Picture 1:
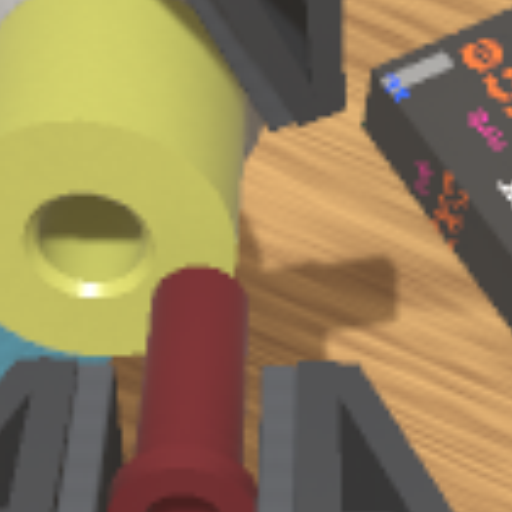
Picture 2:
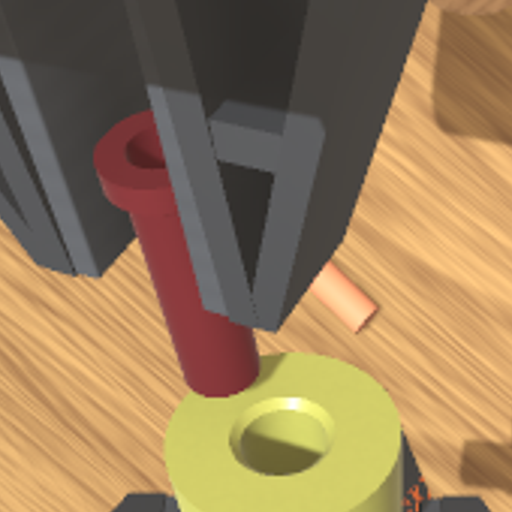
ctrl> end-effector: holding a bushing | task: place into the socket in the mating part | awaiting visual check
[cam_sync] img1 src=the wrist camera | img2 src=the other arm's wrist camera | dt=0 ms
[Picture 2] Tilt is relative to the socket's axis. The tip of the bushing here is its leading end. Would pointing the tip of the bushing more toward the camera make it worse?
No
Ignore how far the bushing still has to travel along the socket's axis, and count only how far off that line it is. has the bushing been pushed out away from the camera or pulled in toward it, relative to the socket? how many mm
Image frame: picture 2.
pushed out away from the camera, 8 mm
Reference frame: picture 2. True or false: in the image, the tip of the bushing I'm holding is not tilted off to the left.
True
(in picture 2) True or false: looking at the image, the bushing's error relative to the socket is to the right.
False
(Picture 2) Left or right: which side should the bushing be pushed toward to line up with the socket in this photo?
right
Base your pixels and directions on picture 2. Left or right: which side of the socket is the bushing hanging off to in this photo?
left
